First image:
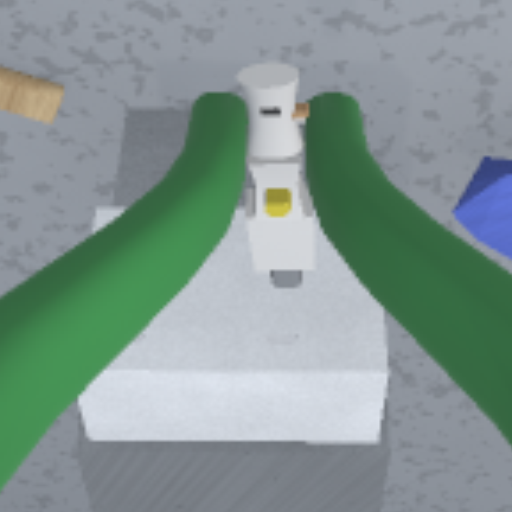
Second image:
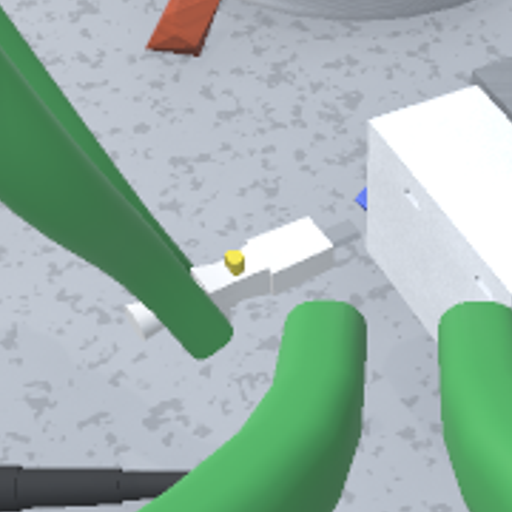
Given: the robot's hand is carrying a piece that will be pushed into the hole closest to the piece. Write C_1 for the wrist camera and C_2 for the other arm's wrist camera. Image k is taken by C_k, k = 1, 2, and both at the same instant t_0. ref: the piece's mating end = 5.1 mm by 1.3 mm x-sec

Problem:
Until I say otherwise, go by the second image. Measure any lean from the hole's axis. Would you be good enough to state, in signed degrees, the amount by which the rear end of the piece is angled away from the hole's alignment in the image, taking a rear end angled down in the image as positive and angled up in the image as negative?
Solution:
+4.0°
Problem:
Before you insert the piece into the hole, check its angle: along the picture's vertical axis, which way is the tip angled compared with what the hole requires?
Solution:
Up
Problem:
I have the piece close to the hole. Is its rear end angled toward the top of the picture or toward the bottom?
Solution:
Bottom
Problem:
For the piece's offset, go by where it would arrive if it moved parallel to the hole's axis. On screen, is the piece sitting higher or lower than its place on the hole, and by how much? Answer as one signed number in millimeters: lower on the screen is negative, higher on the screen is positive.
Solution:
-1 mm
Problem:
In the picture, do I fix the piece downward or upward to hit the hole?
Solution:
Fix it upward in the picture.
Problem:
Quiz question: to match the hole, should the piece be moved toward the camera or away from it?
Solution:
Toward it
